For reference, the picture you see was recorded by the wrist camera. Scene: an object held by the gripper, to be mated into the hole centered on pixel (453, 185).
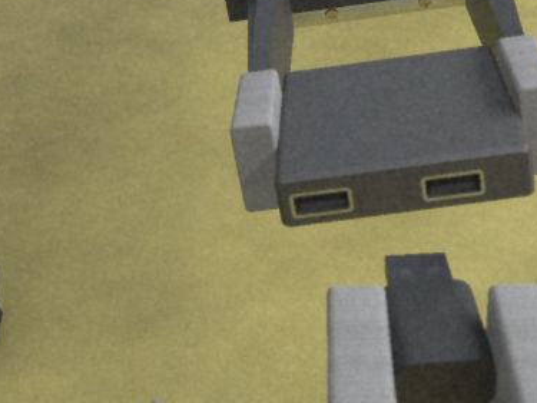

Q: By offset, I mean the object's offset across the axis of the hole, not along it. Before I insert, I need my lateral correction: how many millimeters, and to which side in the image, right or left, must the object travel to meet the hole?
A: 10.8 mm, right

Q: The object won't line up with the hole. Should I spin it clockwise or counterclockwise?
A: Spin it 8° counterclockwise.

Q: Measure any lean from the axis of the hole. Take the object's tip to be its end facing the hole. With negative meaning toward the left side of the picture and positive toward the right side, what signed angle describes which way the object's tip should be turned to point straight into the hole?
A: +4°

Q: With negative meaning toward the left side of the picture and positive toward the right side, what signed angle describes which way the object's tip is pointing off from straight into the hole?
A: -4°

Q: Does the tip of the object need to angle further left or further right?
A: Further right
